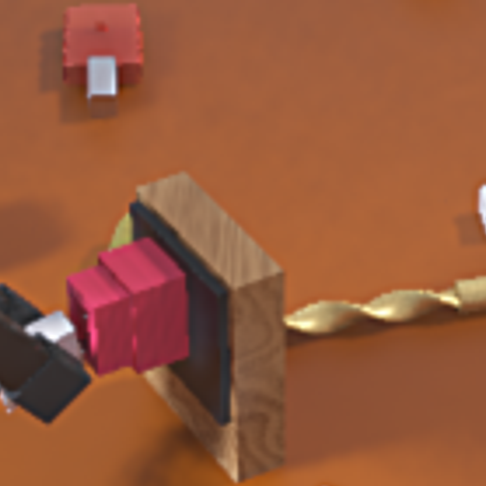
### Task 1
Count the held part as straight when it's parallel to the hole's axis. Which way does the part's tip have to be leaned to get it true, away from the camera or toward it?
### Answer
Away
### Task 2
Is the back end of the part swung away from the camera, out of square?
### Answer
Yes
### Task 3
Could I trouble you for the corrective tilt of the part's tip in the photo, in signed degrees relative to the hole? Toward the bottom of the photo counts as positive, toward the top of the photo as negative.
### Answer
+8°
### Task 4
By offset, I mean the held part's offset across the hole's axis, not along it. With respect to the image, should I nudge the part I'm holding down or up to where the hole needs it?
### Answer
up
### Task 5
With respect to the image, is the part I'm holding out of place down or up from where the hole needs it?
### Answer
down
